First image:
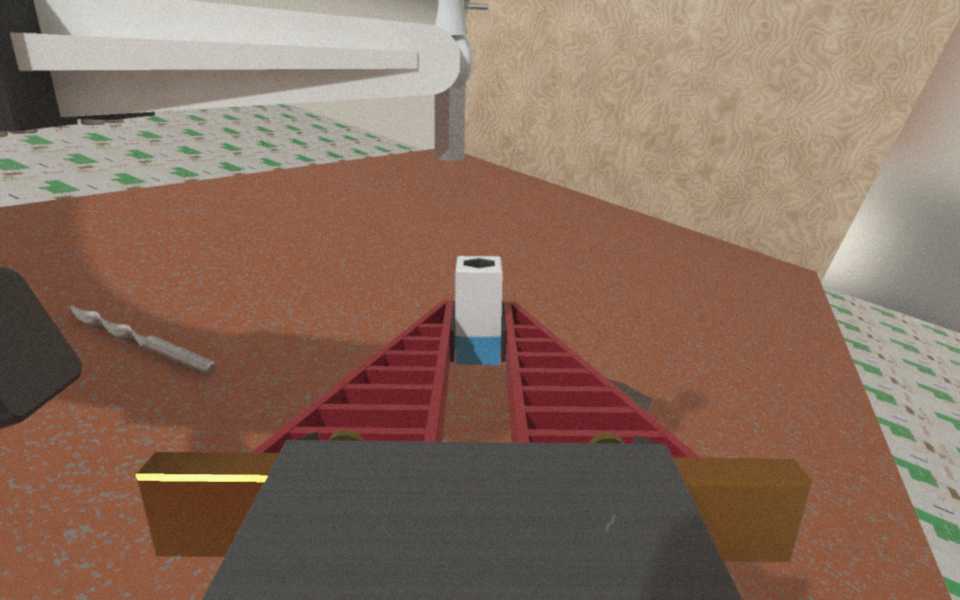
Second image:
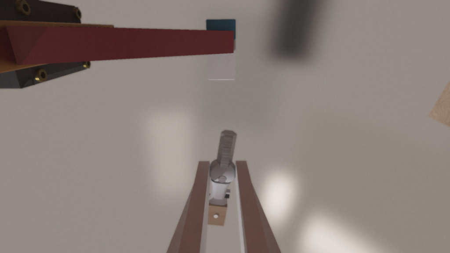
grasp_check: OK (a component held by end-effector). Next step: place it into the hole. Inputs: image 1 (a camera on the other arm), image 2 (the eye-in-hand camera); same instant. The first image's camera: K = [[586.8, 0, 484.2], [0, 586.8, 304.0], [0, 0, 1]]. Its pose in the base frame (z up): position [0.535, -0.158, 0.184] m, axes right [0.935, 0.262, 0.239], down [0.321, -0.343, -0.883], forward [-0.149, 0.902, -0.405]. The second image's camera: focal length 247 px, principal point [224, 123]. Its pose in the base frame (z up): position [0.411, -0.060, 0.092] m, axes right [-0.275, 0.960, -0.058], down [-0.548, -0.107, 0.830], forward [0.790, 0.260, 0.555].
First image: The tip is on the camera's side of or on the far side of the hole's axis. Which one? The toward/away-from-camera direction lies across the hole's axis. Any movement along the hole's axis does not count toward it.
far side
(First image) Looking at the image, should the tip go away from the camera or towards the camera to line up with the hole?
towards
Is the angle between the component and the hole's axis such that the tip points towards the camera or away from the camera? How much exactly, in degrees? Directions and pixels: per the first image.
away, 8.8°
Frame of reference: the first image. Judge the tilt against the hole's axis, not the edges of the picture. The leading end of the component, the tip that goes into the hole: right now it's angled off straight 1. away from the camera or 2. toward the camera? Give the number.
1
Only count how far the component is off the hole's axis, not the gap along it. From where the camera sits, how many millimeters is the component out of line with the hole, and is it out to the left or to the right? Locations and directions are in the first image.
6.9 mm, to the left
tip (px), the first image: [449, 157]
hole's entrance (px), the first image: [479, 263]
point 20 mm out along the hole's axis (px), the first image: [480, 177]
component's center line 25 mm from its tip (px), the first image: [451, 35]
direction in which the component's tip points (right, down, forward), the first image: [-0.04, 0.87, 0.50]
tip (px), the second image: [229, 132]
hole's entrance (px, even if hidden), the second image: [221, 77]
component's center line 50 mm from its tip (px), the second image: [214, 217]
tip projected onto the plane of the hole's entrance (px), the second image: [229, 80]
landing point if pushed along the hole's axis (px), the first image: [450, 258]
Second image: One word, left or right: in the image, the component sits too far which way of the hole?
right
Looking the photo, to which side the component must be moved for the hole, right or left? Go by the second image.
Left
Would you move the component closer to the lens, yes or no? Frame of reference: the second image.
No
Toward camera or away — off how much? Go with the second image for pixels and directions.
7.0 mm toward the camera.
